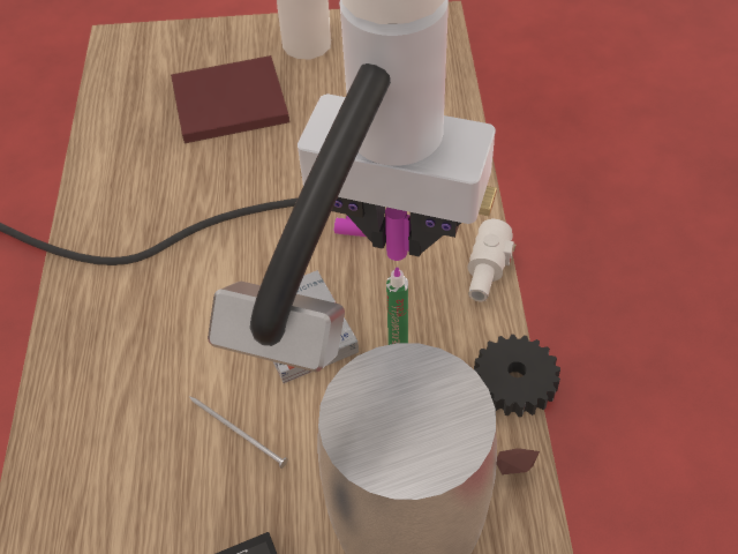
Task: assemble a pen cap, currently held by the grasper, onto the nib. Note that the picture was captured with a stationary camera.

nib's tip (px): (397, 268)
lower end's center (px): (397, 252)
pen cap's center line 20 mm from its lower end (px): (396, 229)
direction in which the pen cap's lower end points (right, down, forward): [0.04, 0.59, 0.80]
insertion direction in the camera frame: [0.03, 0.62, 0.79]
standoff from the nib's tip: 17.2 mm
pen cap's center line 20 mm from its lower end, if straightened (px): (396, 228)
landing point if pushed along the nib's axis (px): (397, 272)

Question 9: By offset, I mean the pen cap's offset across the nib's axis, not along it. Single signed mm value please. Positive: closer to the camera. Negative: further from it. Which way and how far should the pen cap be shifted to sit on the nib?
-2.8

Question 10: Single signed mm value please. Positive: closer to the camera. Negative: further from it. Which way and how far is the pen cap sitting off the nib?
2.8

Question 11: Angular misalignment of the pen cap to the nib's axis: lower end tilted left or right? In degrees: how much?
0 degrees
